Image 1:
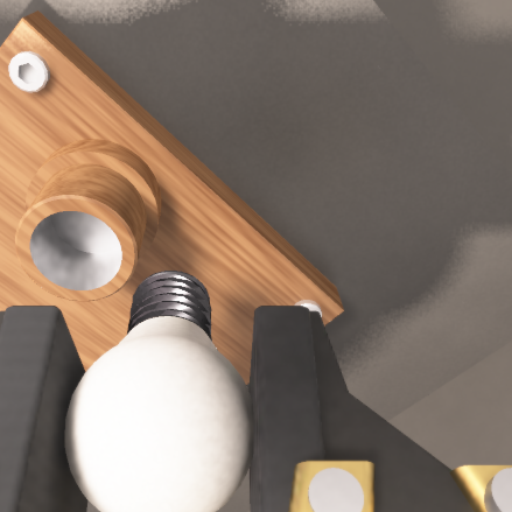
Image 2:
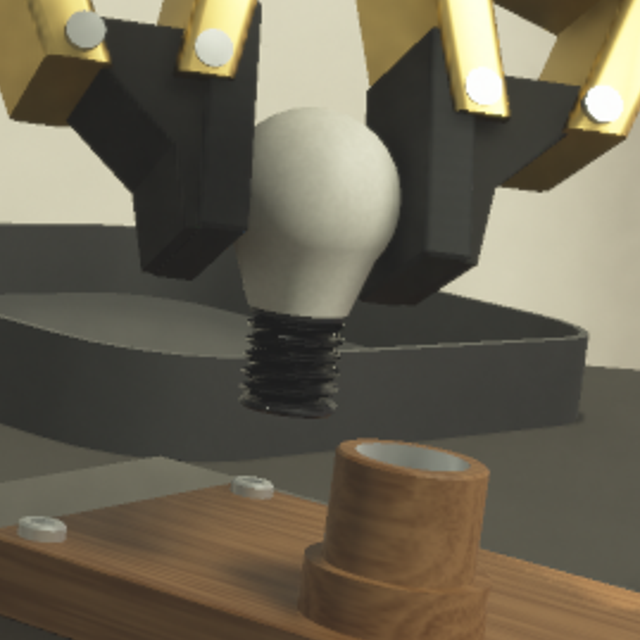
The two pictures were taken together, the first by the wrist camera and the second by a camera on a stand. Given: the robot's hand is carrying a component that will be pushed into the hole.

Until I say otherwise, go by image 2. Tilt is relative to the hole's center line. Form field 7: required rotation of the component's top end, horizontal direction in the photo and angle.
Right, 2°
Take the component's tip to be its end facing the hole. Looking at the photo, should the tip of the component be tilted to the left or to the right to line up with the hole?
To the left.
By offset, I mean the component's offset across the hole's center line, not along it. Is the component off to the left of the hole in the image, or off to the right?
It's off to the left.
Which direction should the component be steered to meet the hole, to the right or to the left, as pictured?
It should be steered to the right.
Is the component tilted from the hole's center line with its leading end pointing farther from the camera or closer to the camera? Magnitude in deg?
0°
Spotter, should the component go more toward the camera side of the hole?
Yes
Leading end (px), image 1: (172, 301)
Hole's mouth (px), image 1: (76, 252)
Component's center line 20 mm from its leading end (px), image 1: (164, 394)
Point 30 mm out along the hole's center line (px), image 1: (15, 390)
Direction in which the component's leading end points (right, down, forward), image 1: [-0.04, -0.52, 0.85]
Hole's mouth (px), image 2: (413, 457)
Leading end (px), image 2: (286, 408)
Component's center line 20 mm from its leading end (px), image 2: (305, 242)
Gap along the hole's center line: 3 mm
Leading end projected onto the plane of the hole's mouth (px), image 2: (283, 432)
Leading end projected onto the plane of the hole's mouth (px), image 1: (173, 291)
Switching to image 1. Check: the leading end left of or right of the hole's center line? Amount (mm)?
16 mm right
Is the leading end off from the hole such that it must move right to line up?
No
